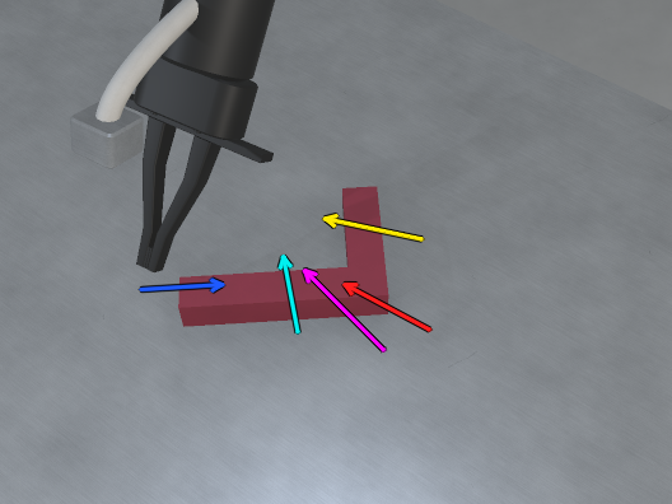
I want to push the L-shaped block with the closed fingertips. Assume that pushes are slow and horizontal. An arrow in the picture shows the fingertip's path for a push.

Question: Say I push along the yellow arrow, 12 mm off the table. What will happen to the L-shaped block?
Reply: It slides, and turns counterclockwise by about 25° (seen from above).
